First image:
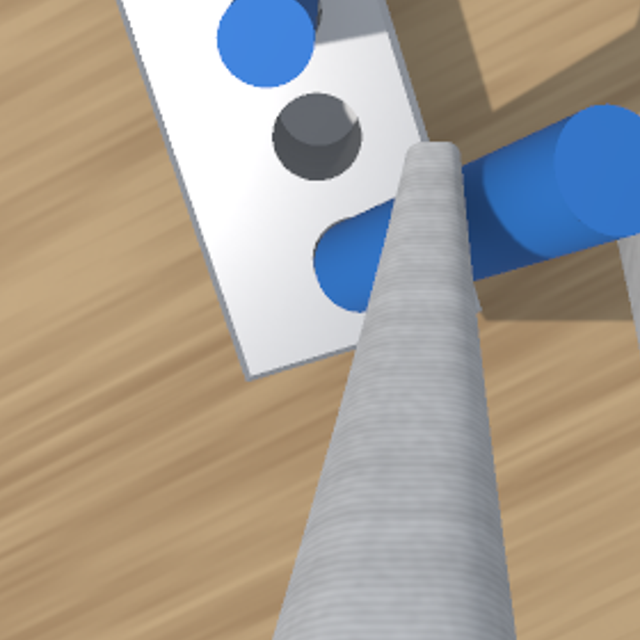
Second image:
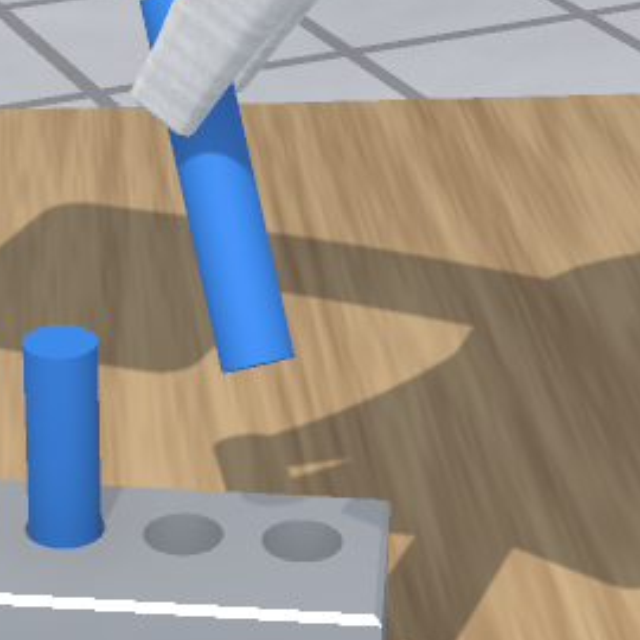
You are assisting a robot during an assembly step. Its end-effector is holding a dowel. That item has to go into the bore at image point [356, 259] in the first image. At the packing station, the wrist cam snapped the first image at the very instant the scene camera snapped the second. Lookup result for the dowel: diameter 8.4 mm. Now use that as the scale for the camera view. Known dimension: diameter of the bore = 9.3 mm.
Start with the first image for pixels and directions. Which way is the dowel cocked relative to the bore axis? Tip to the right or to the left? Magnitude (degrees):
left, 21°
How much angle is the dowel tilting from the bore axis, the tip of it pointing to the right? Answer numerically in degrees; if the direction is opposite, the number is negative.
-21
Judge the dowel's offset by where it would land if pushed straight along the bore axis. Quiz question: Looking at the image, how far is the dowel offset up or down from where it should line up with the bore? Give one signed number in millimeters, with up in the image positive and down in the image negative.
+6 mm
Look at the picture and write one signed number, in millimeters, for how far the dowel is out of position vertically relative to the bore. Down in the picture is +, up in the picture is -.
-6 mm
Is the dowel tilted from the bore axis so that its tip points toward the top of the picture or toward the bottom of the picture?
down
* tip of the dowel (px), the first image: [358, 265]
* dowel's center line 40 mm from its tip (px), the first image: [588, 179]
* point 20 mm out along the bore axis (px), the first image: [360, 319]
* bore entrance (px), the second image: [302, 540]
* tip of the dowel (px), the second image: [258, 365]
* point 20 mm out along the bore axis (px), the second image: [304, 386]
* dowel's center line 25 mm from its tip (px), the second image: [210, 148]
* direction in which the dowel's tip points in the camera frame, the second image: [0.22, 0.97, -0.09]
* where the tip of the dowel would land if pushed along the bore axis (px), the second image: [257, 531]
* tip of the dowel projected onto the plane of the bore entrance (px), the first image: [354, 208]
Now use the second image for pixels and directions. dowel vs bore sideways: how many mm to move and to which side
5 mm, right
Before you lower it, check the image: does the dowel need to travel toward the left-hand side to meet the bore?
No
